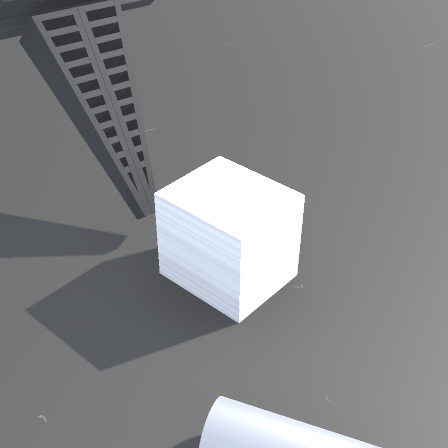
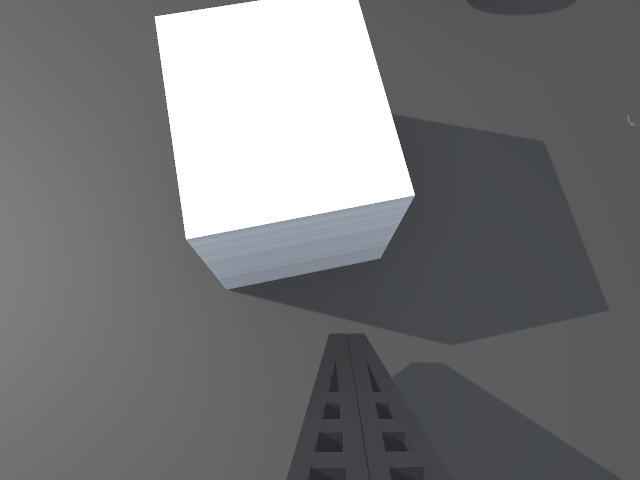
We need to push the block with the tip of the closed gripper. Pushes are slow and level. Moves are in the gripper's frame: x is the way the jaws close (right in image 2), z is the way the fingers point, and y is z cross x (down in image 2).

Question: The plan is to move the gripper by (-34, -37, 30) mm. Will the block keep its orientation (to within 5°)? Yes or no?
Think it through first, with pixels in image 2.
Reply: The push goes from (346, 354) to (225, 184).
In image 2, it goes mostly up.
The center of mass is at (283, 154). Projected to the push's height, it's at (285, 171).
The push's line passes left of the center of mass.
Pushing up, left of the center of mass, turns it clockwise.
Answer: No
